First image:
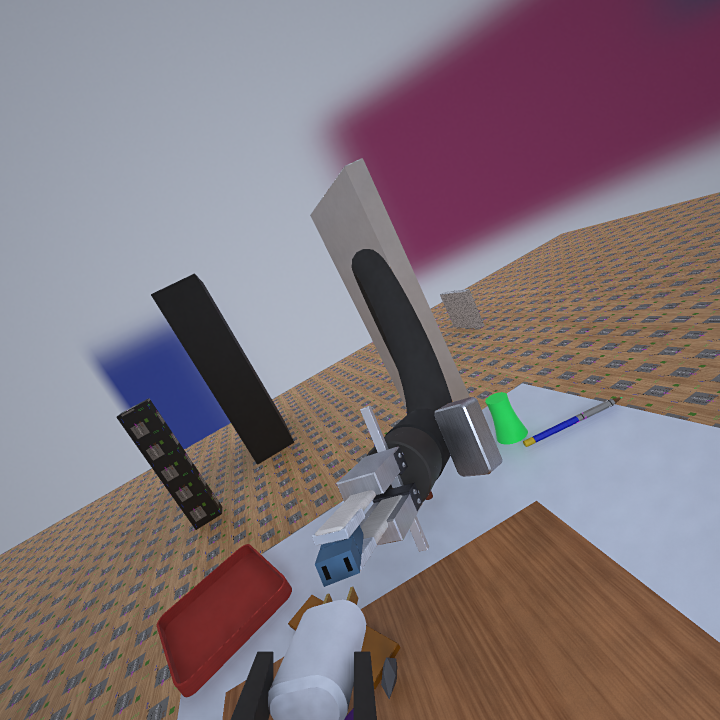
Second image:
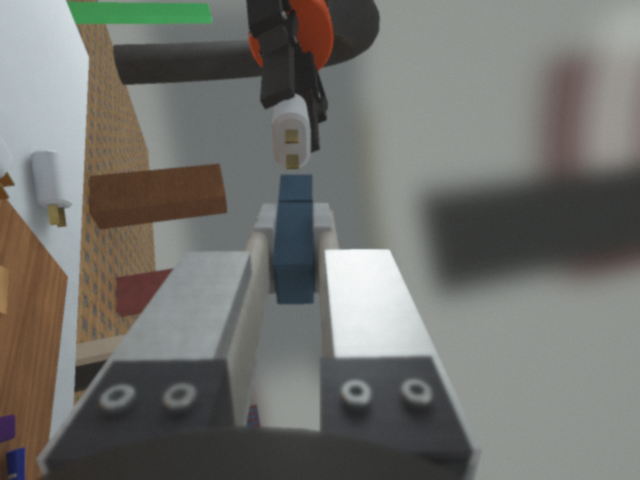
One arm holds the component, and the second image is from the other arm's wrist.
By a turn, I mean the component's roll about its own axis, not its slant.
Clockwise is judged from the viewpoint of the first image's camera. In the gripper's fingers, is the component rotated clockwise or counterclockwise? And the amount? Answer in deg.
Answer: counterclockwise, 24 degrees
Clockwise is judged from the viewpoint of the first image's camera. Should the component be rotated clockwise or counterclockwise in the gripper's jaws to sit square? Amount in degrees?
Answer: clockwise, 24 degrees
